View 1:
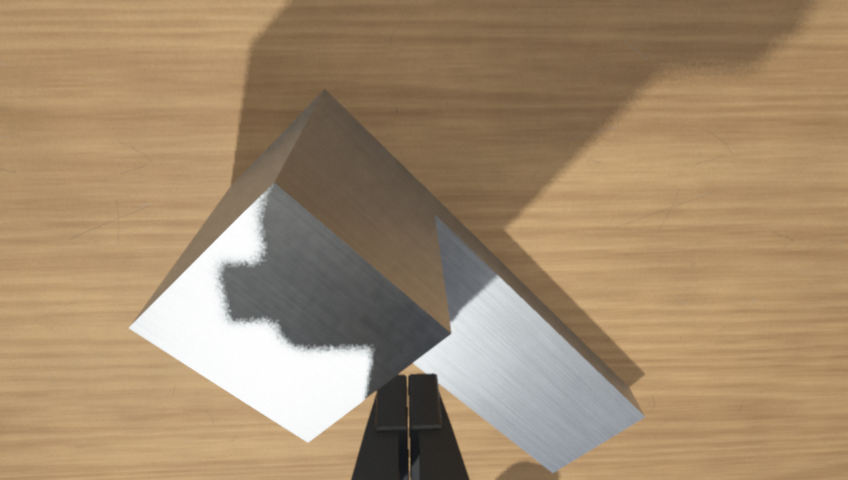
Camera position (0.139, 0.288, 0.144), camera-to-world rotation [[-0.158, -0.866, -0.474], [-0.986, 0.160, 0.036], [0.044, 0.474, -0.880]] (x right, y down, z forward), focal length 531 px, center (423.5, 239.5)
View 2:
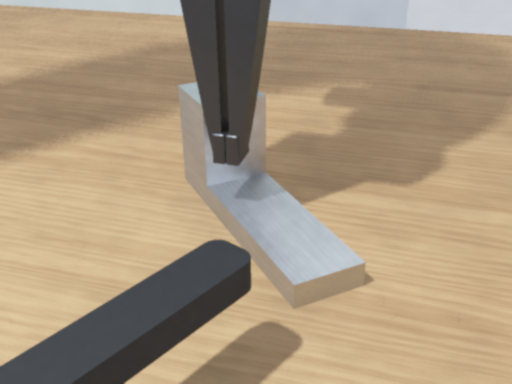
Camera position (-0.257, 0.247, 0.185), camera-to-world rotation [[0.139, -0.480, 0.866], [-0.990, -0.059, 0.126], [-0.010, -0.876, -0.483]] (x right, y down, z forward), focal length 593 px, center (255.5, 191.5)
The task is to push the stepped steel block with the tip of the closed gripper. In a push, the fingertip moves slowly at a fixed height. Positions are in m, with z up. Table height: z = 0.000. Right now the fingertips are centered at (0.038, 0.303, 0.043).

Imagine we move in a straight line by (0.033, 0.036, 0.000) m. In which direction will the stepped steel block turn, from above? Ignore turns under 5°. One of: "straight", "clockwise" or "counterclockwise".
clockwise

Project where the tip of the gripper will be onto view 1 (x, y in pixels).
(230, 321)

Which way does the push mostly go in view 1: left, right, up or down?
left

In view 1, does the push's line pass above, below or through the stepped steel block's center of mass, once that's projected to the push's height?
Below it

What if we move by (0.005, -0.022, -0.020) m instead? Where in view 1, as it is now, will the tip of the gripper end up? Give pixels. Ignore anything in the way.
(479, 327)

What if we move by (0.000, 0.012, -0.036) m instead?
(368, 324)

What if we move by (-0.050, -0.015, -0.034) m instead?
(471, 427)

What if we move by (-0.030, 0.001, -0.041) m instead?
(418, 377)

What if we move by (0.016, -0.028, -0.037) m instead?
(486, 262)

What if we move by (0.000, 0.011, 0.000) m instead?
(364, 408)

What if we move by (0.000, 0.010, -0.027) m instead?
(373, 342)

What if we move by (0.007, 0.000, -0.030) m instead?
(402, 310)
